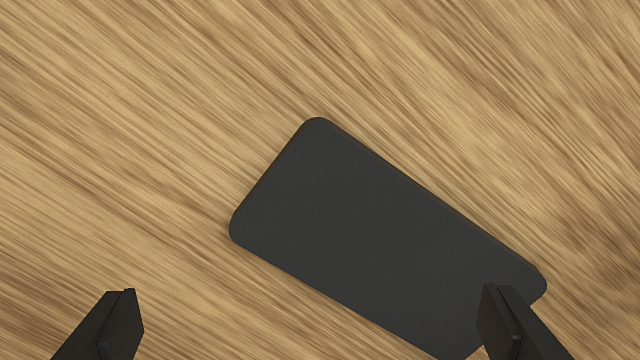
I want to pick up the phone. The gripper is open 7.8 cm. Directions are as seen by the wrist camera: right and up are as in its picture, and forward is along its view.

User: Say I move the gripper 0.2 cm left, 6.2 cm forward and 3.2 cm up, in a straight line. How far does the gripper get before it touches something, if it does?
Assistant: All the way
